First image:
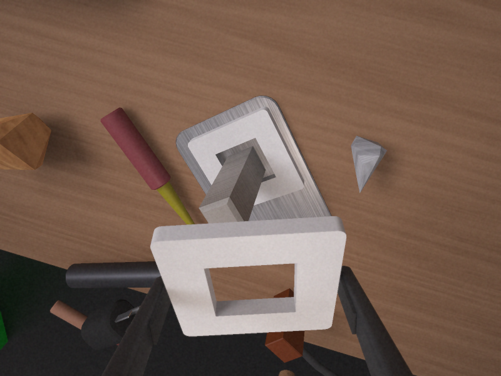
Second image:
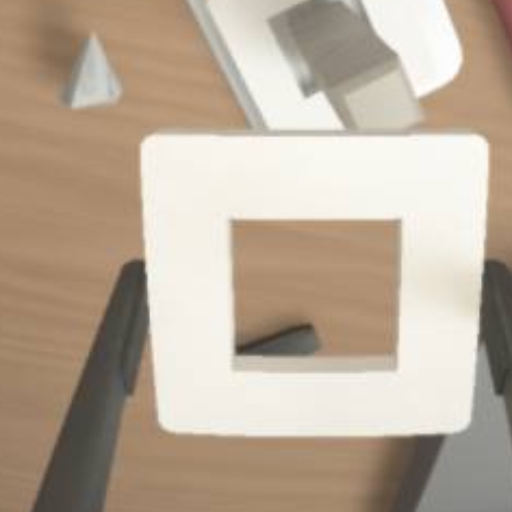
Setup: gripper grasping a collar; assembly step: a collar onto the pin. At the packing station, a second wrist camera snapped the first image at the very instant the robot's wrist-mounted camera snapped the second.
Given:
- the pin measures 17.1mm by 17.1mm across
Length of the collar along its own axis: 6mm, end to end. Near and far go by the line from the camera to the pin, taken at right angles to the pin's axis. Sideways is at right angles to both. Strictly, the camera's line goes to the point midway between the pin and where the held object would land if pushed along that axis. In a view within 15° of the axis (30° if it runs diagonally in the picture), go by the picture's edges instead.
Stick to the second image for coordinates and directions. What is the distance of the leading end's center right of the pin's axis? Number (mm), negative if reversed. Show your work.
Leading end at [314, 285], pin at [381, 107]
Gap along the axis ≈ 47.2 mm
Pushed straight on, it lands at [272, 166]
Its miss has a component of 124.0 px left
Scale that way ≈ 4.52 px/mm
Offset = 124.0 / 4.52 = 27.4 mm
Final answer: -27.4
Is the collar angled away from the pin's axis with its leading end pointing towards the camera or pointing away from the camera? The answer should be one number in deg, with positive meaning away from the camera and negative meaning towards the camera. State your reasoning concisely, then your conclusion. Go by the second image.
Leading end at [314, 285]
10 mm back along its center line: [314, 310]
If it were straight, that would be at [327, 320]
The difference has a component of 13.4 px towards the camera
At about 5.03 px/mm, that's 13.4 / 5.03 = 2.7 mm
Its rear end leans asin(2.7 / 10) = 16° that way, so its leading end points away from the camera
Final answer: 16
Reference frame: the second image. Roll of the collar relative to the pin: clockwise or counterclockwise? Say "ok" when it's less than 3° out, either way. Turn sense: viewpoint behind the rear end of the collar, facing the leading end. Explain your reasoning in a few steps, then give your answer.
Across its leading end, its midline runs from [155, 281] to [473, 281]
Matched to the pin, that would run from [173, 341] to [462, 219]
So it's rolled about 25° clockwise
Final answer: Clockwise
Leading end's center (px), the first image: [252, 276]
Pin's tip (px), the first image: [221, 219]
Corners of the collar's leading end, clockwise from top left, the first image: [152, 226], [343, 214], [328, 314], [186, 321]
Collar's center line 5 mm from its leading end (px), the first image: [253, 289]
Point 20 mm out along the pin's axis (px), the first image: [209, 246]
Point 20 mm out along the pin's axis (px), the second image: [409, 143]
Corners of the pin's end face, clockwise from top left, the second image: [343, 96], [397, 69], [417, 118], [365, 144]
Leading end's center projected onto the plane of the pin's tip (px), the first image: [272, 200]
